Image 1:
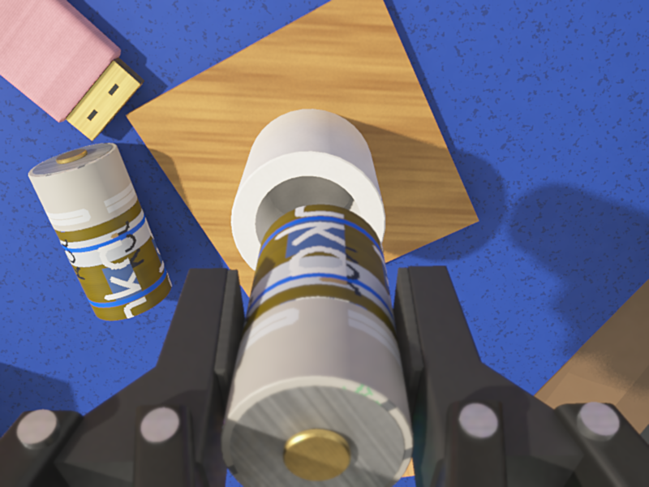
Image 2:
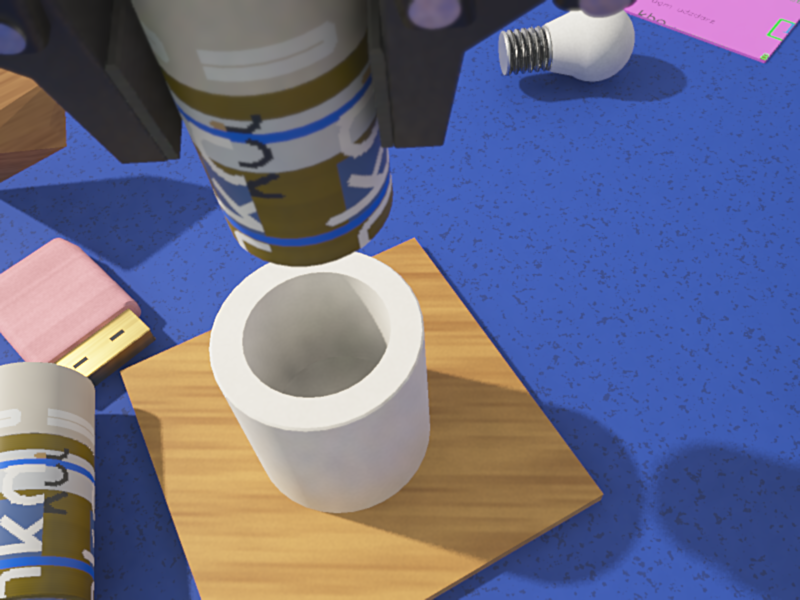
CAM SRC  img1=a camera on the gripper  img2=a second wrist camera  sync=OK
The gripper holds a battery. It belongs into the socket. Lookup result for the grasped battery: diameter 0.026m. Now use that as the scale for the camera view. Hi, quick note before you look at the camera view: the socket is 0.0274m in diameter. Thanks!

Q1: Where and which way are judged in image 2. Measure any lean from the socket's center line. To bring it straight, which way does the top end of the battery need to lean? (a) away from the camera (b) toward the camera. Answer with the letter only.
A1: a
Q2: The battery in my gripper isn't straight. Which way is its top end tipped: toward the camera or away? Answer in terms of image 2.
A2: Toward the camera.
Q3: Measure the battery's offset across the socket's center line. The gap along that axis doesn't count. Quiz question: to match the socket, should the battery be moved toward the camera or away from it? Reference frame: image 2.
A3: Toward it
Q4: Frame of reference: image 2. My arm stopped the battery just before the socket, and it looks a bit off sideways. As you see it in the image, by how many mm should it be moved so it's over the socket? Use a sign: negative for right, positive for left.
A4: +4.4 mm
